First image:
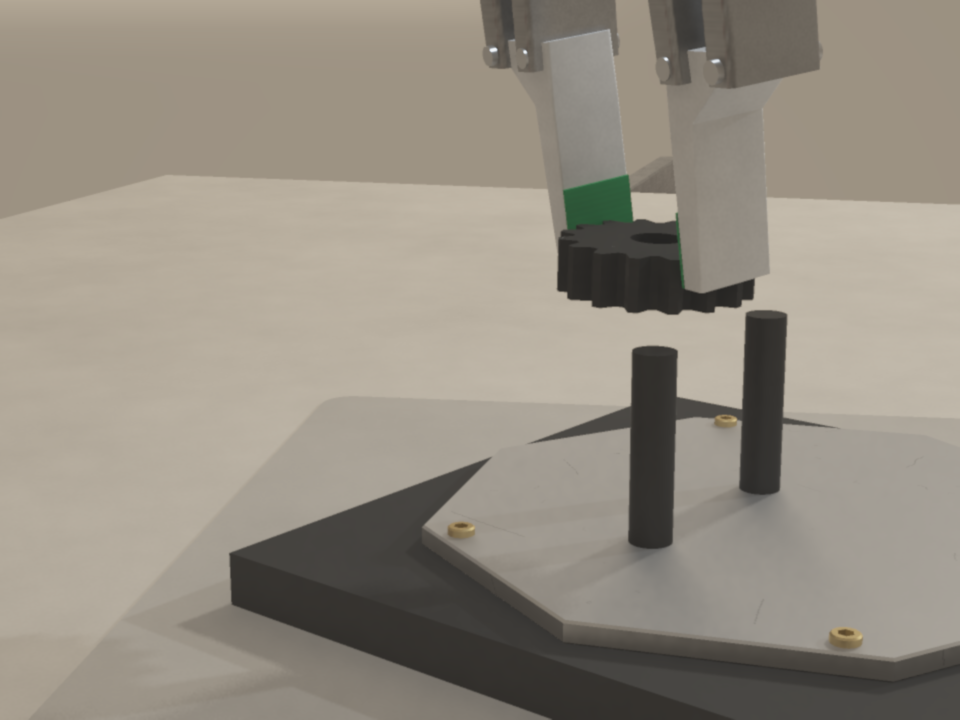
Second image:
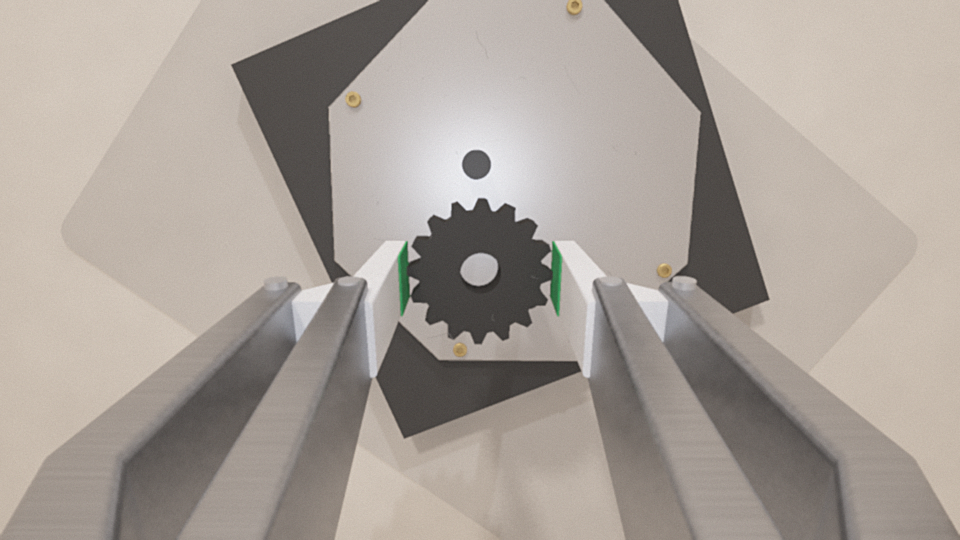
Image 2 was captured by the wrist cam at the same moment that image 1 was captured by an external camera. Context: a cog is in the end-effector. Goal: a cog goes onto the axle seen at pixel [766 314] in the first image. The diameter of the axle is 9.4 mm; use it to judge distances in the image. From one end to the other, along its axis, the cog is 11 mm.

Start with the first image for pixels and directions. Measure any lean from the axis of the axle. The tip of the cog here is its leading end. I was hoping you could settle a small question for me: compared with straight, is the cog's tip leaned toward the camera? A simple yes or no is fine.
No
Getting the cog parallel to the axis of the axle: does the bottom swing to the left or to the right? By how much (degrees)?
1° right
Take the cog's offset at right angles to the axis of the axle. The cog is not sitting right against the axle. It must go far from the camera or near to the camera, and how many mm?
Far from the camera, by 19.1 mm.
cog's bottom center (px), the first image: (654, 290)
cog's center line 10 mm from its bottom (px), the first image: (657, 244)
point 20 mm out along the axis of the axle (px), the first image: (769, 225)
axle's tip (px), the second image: (476, 164)
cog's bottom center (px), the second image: (478, 266)
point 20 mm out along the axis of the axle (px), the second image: (476, 162)
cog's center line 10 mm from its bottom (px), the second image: (480, 272)
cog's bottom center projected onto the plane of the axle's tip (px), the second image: (478, 262)
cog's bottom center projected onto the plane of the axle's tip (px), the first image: (654, 329)
